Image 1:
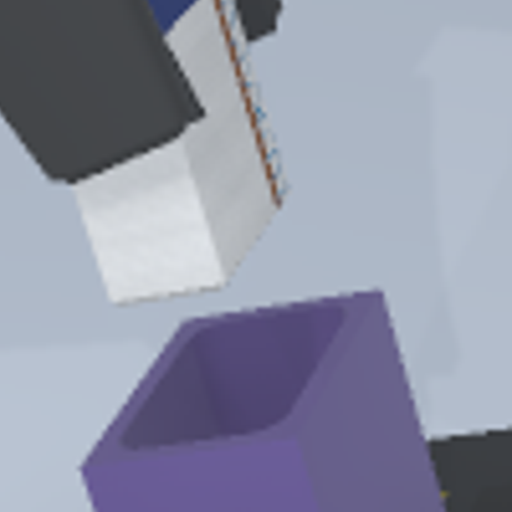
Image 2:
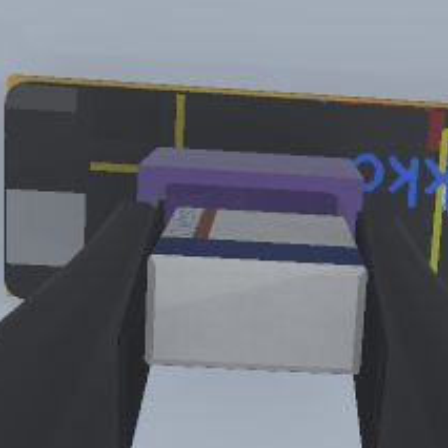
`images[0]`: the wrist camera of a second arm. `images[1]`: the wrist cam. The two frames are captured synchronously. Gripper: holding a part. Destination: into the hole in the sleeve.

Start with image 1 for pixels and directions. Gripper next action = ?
Shift the part 1.9 mm further from the camera. Then slide it straight in.
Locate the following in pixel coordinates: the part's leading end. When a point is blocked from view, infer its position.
[205, 252]
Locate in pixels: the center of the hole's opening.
[236, 374]
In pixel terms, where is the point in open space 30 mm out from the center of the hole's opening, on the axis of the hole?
[132, 46]
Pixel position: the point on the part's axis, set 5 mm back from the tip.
[188, 197]
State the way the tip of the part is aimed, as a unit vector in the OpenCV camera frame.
[0.28, 0.88, 0.40]
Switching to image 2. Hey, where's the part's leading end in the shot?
[258, 253]
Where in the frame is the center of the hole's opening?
[247, 246]
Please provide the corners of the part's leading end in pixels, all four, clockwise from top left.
[181, 211], [339, 220], [334, 295], [178, 286]
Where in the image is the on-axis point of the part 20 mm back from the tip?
[256, 291]
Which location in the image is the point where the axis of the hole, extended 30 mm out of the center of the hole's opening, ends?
[242, 298]
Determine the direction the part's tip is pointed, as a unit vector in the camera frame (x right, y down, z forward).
[-0.05, -0.21, 0.98]
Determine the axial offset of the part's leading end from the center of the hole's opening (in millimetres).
11.8
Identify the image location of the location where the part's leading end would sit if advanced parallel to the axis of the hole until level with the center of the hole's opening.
[259, 236]
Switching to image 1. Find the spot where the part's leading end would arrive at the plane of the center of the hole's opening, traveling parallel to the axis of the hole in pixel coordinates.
[245, 380]
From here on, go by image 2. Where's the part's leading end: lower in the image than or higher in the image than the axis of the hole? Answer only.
Higher
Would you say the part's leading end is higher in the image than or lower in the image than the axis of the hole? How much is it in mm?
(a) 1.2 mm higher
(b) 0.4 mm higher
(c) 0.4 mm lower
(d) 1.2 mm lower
a
